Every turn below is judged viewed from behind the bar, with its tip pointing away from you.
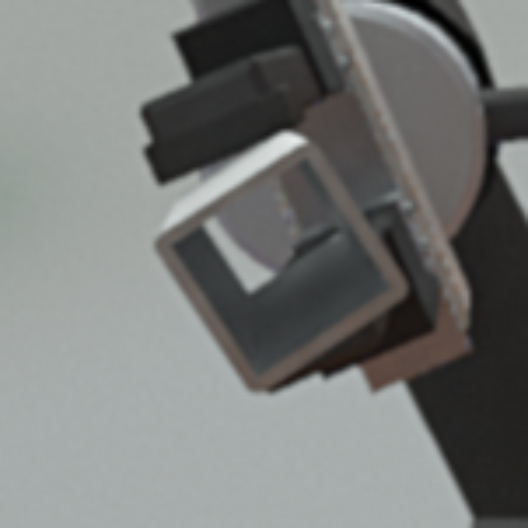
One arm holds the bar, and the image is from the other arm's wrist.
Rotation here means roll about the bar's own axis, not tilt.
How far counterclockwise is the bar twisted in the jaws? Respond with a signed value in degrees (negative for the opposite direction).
-9
